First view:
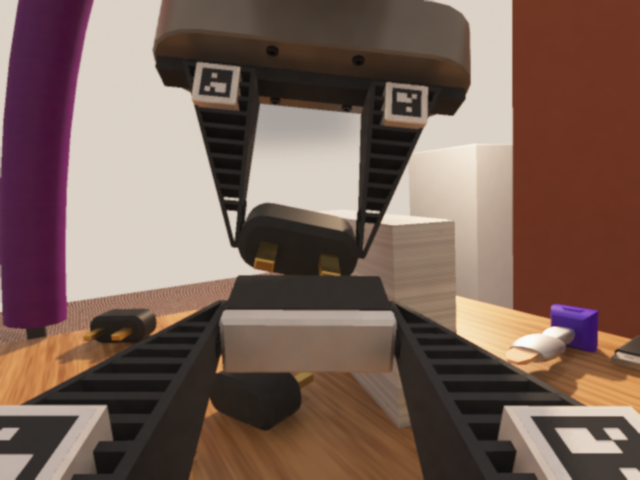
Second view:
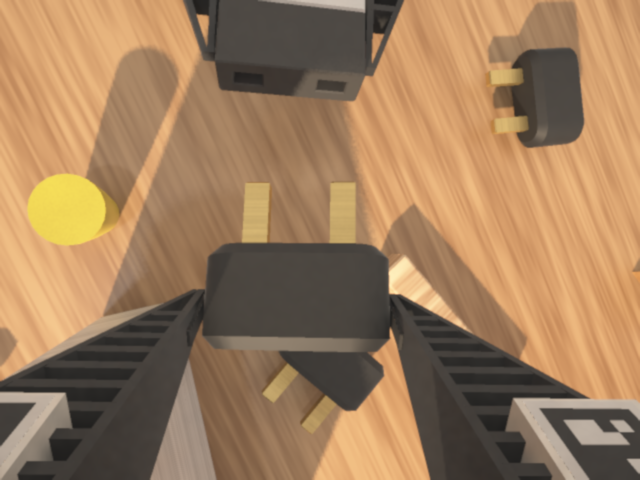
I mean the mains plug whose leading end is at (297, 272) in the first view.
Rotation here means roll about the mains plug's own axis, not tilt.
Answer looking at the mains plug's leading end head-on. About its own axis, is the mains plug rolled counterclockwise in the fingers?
no
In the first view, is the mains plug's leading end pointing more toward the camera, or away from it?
toward
